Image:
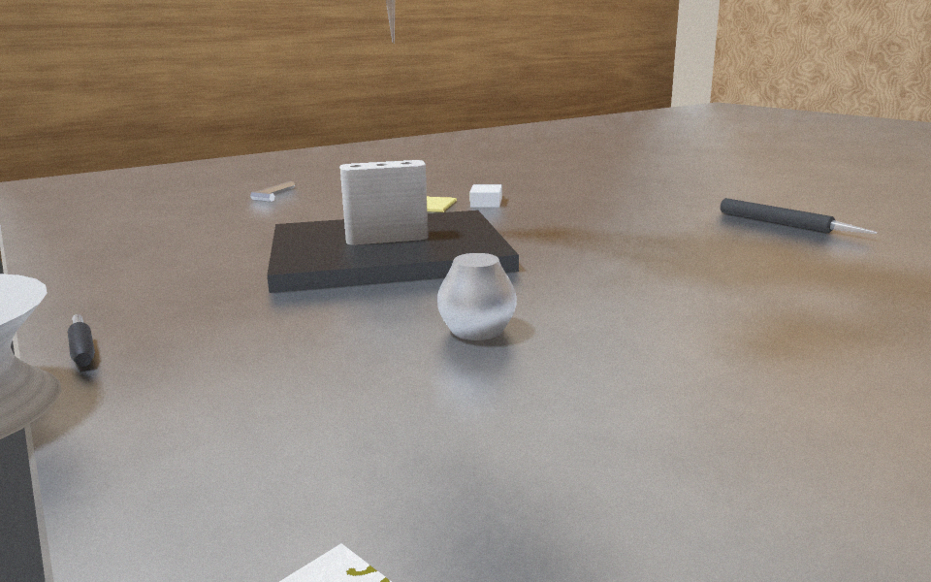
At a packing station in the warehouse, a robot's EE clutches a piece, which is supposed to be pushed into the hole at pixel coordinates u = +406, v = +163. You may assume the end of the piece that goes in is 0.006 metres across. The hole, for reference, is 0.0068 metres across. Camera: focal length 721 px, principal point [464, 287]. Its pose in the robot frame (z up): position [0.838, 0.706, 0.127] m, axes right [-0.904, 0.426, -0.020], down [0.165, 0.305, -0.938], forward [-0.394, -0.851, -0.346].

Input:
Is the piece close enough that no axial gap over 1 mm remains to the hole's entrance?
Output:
No

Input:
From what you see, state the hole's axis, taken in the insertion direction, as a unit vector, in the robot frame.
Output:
[0.00, 0.00, -1.00]

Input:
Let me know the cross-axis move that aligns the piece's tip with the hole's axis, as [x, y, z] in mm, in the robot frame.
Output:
[6.6, 30.0, 0.0]

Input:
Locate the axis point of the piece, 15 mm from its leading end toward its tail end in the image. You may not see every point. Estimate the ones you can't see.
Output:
[391, 15]

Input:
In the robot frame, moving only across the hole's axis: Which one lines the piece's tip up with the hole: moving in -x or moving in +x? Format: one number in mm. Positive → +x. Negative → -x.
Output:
+7

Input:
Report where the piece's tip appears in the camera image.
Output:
[393, 43]

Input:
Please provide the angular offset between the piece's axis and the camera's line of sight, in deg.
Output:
86

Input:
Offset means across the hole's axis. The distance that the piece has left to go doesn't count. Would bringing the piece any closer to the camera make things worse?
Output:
No

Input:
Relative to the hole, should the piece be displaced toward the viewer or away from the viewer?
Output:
Toward the viewer

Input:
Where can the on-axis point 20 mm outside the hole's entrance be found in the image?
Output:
[404, 127]

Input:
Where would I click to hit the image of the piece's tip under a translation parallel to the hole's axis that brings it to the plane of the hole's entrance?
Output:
[399, 154]

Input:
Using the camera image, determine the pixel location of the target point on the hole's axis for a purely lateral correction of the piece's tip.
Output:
[401, 44]

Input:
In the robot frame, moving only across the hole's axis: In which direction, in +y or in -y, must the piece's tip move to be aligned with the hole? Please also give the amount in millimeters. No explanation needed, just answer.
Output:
30 mm +y

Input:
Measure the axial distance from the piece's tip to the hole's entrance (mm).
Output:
63
